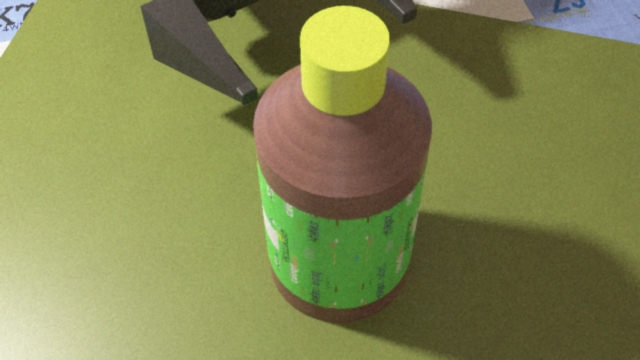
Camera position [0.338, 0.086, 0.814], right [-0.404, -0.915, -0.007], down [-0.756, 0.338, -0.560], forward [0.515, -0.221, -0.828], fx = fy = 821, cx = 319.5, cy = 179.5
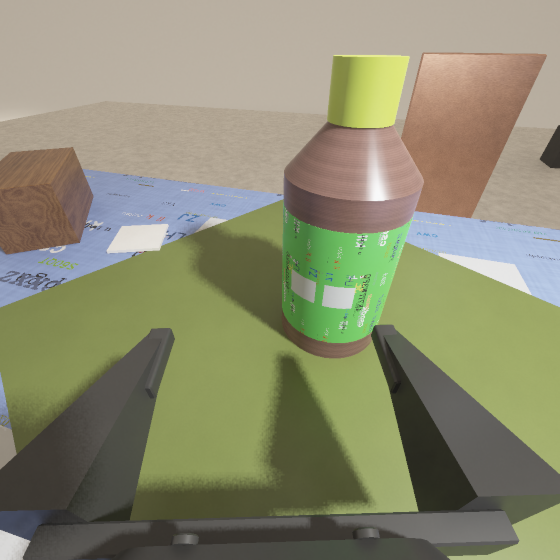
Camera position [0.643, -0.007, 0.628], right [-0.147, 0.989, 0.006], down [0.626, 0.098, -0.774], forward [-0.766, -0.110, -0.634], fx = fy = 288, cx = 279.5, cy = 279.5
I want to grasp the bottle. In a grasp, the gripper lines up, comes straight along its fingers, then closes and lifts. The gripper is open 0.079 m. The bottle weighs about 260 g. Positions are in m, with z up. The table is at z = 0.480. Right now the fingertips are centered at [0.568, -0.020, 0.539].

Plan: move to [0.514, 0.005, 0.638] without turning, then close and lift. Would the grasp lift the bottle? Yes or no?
No

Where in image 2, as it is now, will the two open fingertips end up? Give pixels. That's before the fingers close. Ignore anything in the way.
[253, 1] and [501, 4]

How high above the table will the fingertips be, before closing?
0.158 m

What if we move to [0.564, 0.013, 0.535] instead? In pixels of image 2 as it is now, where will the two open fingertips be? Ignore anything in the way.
[258, 341] and [450, 338]

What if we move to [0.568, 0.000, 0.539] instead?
[222, 339] and [424, 336]

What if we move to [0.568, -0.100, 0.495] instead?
[49, 371] and [201, 368]

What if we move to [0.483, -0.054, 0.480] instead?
[196, 293] and [299, 292]
